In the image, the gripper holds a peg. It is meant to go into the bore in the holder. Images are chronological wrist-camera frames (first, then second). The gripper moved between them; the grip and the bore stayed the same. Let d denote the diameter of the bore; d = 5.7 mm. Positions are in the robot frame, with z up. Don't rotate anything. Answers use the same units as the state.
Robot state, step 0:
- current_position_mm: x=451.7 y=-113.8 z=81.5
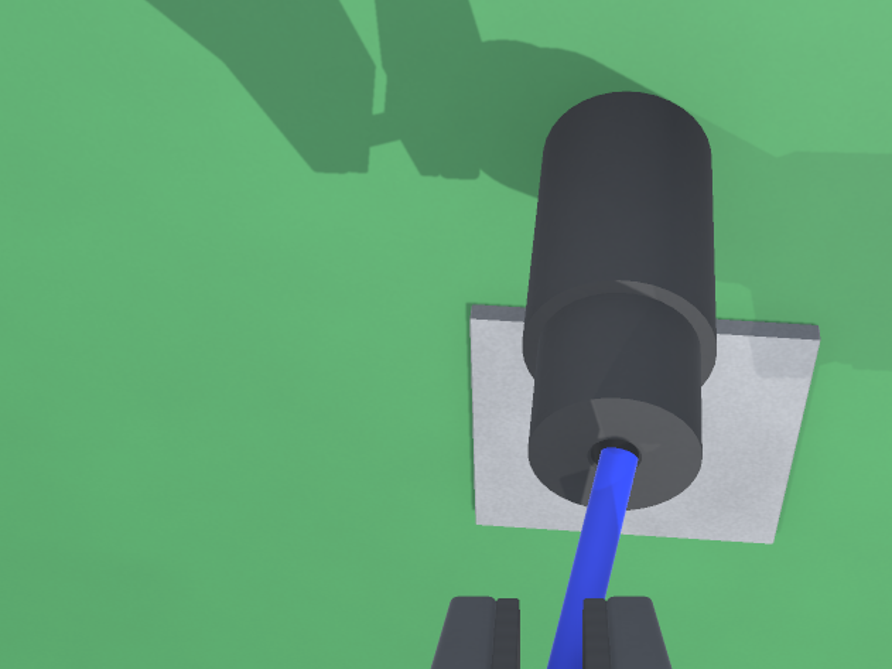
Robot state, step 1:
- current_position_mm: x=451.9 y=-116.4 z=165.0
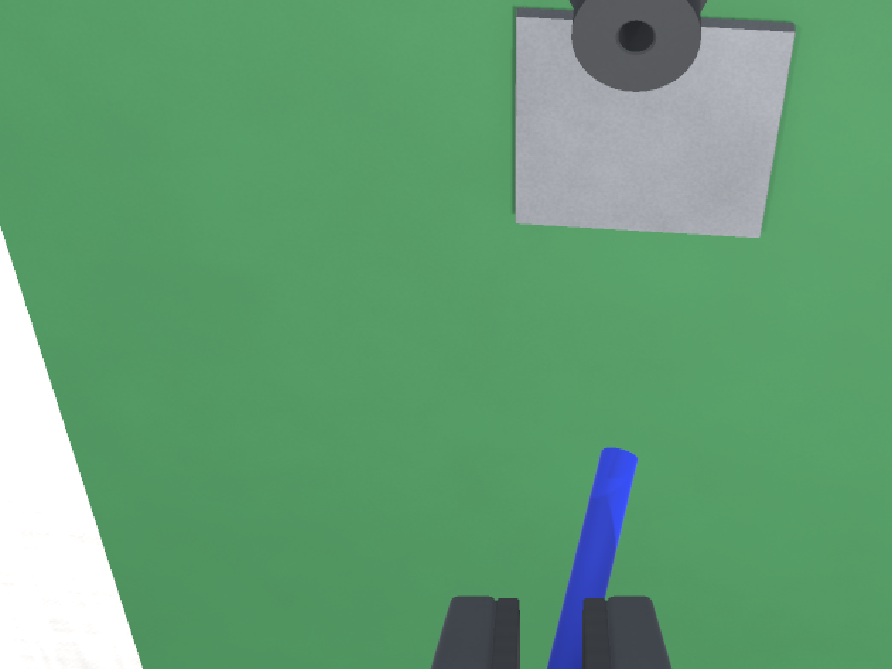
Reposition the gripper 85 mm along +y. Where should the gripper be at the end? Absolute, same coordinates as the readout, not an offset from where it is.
x=451.9 y=-31.4 z=165.0

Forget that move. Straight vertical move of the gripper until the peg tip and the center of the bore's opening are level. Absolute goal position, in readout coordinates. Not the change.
x=451.9 y=-116.4 z=80.5
